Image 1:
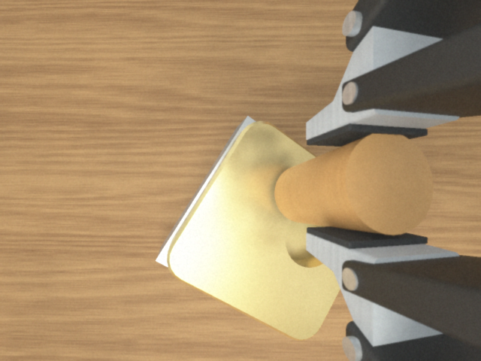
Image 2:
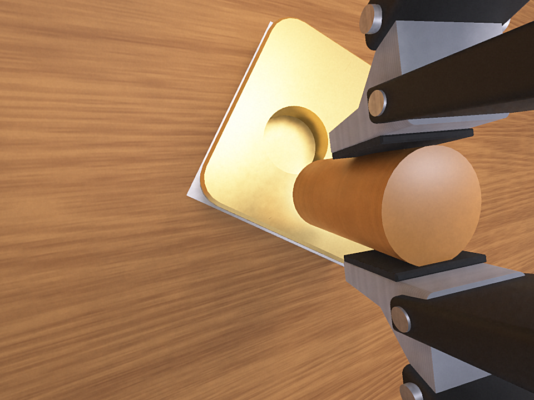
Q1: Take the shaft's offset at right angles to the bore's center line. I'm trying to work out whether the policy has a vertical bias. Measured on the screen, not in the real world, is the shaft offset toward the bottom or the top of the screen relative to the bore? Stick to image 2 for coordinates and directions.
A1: Bottom
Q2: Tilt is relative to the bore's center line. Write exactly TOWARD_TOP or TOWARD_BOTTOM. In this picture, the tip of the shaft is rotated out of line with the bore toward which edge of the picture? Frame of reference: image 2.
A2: TOWARD_TOP
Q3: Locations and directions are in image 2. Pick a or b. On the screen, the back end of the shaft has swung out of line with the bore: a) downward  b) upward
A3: a
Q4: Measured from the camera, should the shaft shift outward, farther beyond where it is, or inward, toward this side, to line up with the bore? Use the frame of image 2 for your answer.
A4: Inward
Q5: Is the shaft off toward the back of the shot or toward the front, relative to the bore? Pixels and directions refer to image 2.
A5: Toward the back
